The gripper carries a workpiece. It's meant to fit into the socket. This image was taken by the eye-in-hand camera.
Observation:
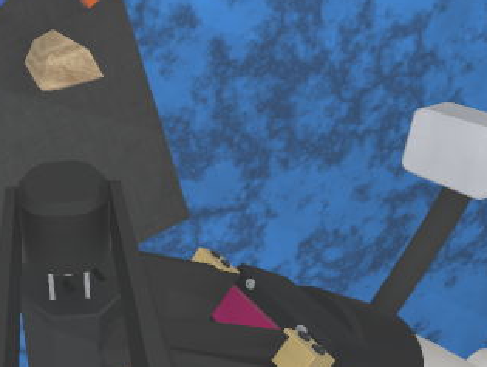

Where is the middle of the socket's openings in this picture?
(77, 271)
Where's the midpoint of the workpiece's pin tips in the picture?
(69, 283)
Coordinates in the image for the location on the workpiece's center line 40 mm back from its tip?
(63, 196)
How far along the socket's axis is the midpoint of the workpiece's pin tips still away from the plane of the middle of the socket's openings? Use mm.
1.1 mm
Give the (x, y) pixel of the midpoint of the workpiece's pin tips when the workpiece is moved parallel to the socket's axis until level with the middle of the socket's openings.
(69, 285)
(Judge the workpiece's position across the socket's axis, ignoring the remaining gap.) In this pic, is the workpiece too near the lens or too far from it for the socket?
Too near
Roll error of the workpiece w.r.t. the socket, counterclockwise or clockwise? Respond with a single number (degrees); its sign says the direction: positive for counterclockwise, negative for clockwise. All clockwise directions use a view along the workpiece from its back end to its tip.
-23
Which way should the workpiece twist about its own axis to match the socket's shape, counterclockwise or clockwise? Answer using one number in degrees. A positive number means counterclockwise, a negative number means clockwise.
23
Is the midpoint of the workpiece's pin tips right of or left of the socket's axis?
left
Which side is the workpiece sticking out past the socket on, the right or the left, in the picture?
left
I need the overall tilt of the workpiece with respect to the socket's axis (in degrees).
0 degrees
